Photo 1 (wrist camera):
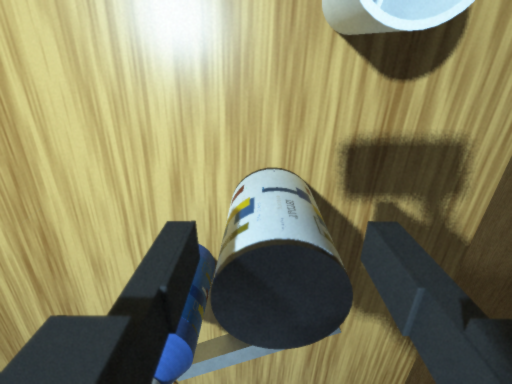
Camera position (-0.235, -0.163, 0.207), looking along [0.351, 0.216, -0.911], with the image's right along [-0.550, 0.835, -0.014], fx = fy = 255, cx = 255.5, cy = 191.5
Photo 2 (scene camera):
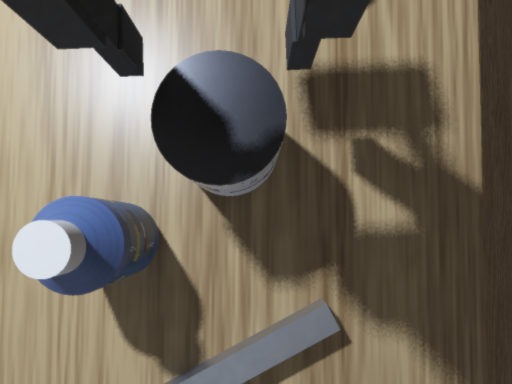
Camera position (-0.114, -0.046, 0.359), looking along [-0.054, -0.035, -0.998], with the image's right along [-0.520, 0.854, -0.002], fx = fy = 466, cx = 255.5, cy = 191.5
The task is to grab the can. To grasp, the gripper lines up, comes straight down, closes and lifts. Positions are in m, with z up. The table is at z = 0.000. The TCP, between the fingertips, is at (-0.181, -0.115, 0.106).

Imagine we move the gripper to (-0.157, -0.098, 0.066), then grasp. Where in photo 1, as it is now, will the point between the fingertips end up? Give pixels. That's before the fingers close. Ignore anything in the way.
(276, 242)

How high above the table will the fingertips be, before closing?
0.066 m

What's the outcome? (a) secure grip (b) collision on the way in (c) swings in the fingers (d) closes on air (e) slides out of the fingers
a
